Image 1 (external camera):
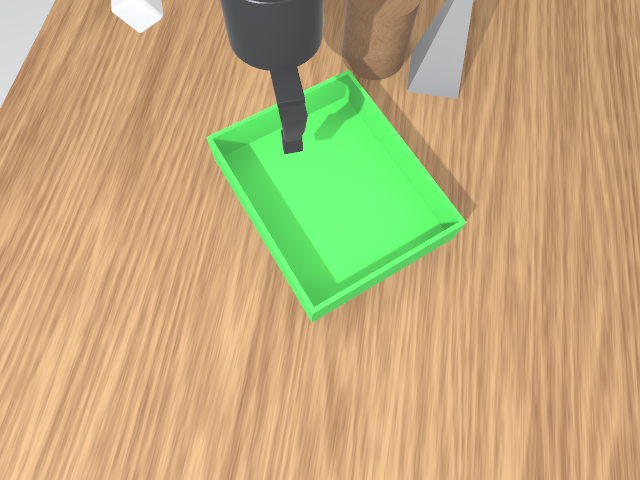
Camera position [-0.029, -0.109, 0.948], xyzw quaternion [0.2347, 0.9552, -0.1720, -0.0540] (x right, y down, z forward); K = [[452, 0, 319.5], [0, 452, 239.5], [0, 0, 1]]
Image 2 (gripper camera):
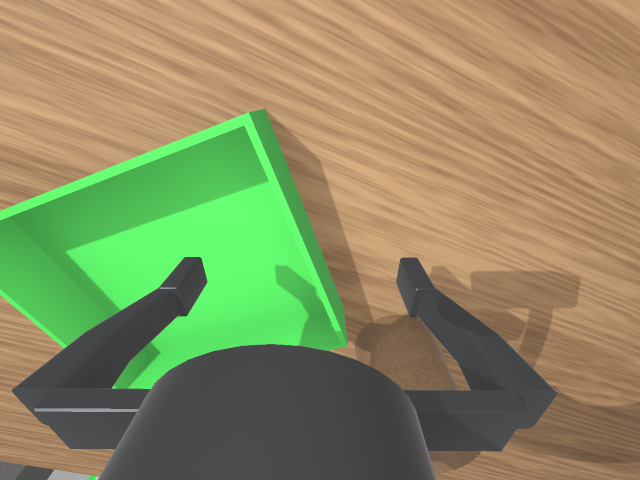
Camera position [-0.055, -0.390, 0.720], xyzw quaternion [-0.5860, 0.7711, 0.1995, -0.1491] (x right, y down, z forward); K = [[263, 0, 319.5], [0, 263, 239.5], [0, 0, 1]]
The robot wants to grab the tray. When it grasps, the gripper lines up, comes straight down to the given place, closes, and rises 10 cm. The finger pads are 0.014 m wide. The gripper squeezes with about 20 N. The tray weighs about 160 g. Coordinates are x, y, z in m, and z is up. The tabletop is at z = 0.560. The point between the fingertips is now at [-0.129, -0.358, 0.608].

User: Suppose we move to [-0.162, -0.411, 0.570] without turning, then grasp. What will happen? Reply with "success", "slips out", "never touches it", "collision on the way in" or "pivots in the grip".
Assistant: collision on the way in

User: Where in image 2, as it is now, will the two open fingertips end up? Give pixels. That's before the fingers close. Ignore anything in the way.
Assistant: [320, 258] and [467, 259]

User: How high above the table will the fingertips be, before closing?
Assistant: 0.010 m

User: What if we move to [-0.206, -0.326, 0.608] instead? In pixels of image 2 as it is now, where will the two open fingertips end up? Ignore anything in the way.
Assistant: [214, 371] and [363, 371]

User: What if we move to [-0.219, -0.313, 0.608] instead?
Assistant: [206, 385] and [349, 386]

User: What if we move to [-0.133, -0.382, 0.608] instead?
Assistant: [249, 264] and [445, 265]

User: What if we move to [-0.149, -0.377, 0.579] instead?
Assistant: [263, 261] and [418, 261]
